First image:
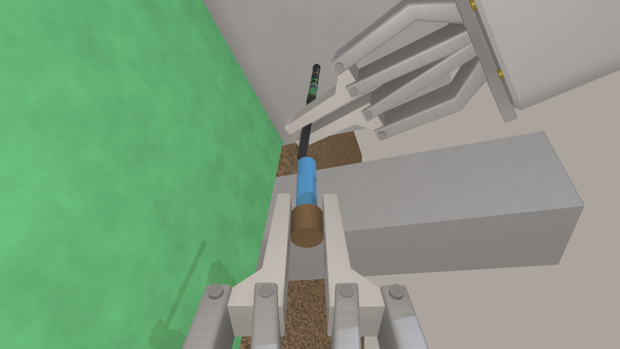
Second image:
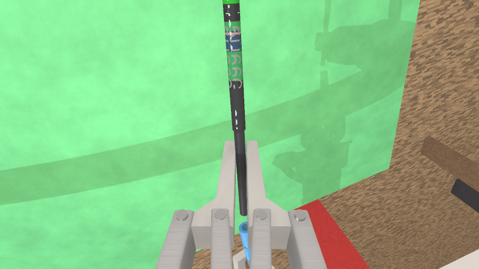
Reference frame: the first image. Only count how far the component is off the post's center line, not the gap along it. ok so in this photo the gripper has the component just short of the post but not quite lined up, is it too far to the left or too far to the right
too far to the right
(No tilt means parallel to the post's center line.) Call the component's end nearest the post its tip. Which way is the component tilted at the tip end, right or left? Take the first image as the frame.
Left
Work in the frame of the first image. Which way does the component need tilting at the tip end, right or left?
Right
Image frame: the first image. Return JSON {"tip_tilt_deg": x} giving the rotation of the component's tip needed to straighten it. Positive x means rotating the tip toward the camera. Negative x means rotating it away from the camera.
{"tip_tilt_deg": -5.5}
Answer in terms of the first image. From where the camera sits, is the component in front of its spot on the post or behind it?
in front
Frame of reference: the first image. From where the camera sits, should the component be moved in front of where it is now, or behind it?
behind
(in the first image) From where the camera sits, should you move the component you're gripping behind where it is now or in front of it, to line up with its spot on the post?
Behind
